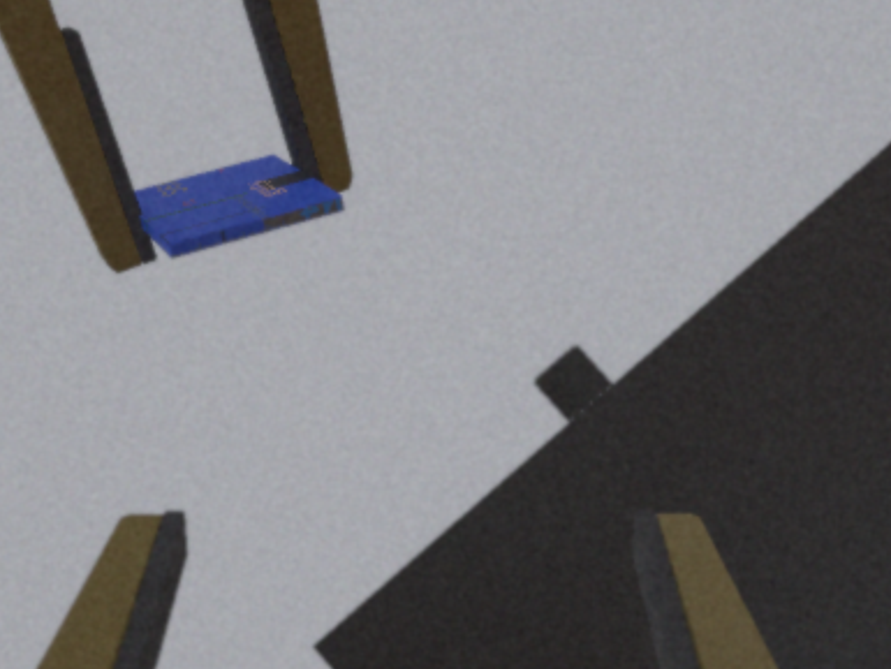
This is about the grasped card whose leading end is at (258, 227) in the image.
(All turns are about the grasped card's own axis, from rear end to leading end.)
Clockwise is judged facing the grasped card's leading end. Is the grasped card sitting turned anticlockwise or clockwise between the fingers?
clockwise
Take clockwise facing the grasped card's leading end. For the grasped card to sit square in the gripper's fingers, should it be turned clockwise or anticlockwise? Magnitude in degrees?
anticlockwise, 5 degrees
